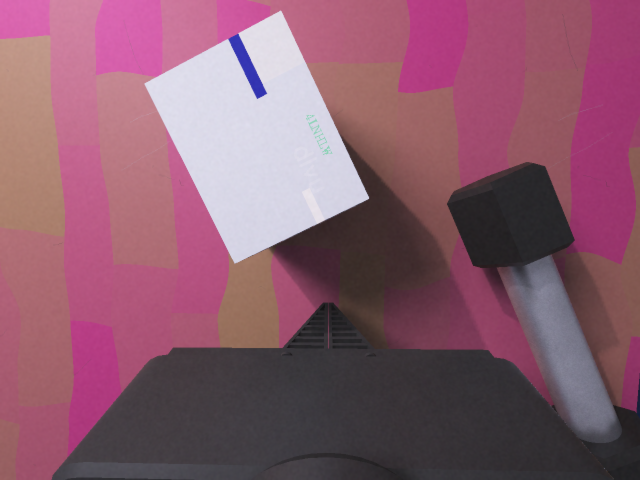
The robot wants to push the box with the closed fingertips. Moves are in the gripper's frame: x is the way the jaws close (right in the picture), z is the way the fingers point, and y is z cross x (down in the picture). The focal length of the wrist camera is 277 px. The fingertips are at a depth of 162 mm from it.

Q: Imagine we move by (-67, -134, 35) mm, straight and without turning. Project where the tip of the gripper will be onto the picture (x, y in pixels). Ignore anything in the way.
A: (207, 68)

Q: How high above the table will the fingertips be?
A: 6 mm

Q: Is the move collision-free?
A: No

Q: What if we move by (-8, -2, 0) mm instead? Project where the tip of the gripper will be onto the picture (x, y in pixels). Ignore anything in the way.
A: (314, 309)
